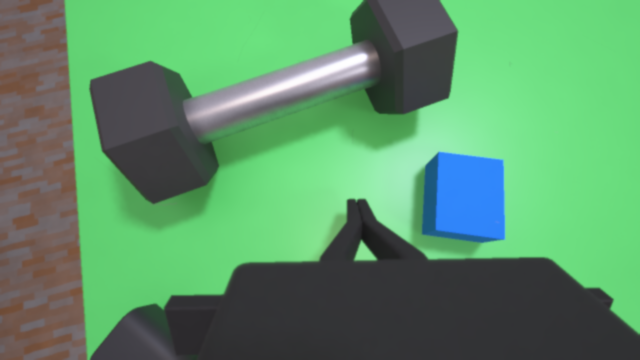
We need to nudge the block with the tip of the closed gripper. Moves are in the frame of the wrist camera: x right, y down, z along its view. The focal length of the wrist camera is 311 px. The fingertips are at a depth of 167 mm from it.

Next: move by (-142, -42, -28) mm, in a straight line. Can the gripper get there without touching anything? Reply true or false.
false
